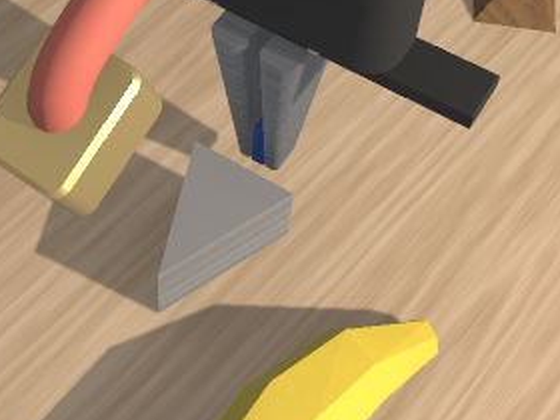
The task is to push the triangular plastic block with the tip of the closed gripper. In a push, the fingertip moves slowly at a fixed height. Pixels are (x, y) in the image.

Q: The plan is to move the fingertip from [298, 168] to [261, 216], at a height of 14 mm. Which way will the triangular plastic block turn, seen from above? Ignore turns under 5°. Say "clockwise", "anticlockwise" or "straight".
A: clockwise
